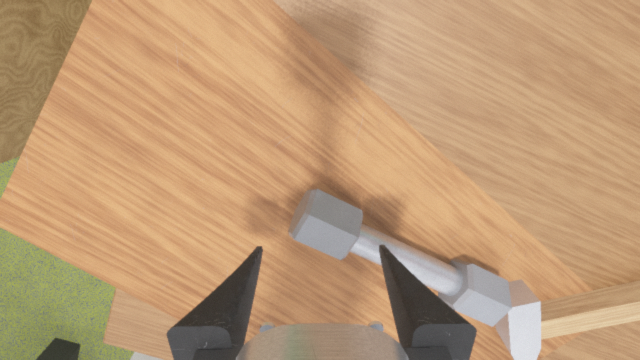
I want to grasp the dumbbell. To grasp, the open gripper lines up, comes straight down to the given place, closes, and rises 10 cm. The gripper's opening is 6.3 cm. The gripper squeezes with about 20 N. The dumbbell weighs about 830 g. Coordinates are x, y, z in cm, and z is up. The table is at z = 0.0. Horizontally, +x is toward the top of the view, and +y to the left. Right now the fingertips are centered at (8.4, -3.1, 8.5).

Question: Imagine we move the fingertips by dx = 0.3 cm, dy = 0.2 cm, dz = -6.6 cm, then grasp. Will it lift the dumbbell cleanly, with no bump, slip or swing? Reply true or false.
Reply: false
